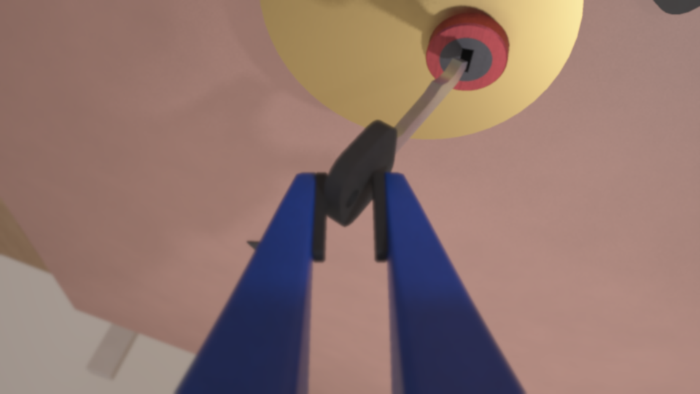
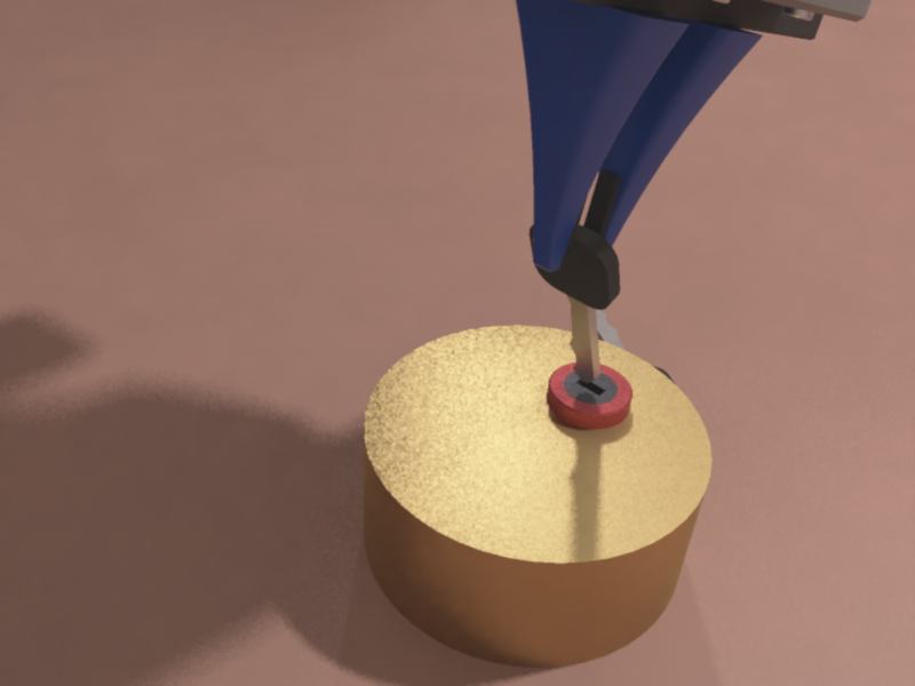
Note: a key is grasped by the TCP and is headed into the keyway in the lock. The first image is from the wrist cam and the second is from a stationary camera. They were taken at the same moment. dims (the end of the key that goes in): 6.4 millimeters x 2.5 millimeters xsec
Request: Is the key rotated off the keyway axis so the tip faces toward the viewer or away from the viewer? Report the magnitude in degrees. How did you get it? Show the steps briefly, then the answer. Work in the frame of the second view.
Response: If it were straight, the key would be seen about 52° from end-on
It's seen about 34° from end-on
Its back end leans 52 - 34 = 18° toward the viewer, so its tip points away from the viewer
Answer: 18° away

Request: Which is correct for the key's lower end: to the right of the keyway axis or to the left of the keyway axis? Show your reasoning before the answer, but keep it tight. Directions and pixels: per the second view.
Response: Tip at [586, 377], keyway at [590, 386]
Gap along the axis ≈ 2.5 mm
Pushed straight in, it lands at [585, 386]
Its miss has a component of 5.5 px to the left
Scale that way ≈ 4.44 px/mm
Offset = 5.5 / 4.44 = 1.2 mm
Answer: Left

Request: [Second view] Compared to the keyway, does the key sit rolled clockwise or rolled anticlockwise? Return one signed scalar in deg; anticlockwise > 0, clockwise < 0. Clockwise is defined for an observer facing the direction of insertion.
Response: 0

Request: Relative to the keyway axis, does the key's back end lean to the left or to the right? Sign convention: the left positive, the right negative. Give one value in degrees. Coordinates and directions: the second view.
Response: 9
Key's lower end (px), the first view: [461, 63]
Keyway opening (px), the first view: [465, 60]
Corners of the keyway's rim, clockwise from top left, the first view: [462, 47], [474, 49], [468, 72], [456, 70]
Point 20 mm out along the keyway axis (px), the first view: [453, 119]
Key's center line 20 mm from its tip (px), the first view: [416, 113]
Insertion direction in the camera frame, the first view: [0.27, -0.80, 0.54]
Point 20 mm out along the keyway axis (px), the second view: [604, 314]
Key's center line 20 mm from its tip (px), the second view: [581, 324]
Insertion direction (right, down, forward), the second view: [-0.06, 0.80, 0.60]
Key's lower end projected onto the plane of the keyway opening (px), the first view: [462, 56]

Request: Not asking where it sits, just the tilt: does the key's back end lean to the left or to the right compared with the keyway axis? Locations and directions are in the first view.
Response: Left
